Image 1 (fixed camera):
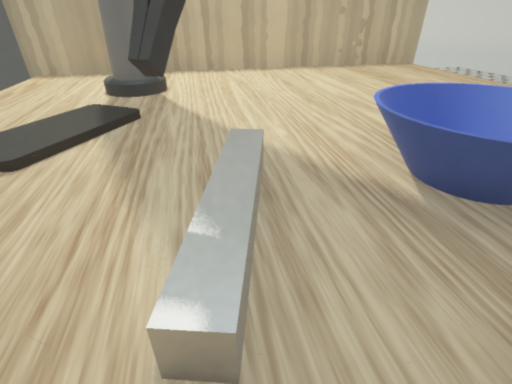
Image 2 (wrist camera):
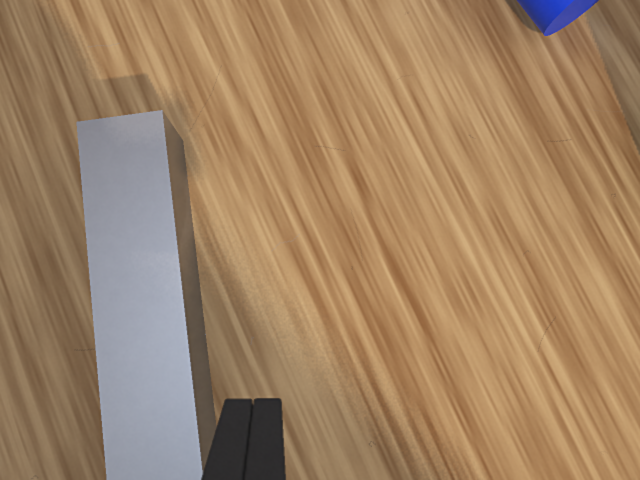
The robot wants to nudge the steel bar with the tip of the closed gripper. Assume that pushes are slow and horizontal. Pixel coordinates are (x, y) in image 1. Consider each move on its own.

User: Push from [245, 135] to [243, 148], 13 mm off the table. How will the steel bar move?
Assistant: It slides along with almost no turn.

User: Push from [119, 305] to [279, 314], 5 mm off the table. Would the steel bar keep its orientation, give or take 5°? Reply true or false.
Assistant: false

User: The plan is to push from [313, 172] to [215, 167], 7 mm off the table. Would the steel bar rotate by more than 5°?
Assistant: Yes.

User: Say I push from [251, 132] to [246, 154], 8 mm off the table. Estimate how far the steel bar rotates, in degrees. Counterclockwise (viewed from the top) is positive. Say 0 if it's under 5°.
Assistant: 0

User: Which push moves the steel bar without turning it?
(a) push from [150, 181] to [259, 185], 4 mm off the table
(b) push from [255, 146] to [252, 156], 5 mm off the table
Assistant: (b)
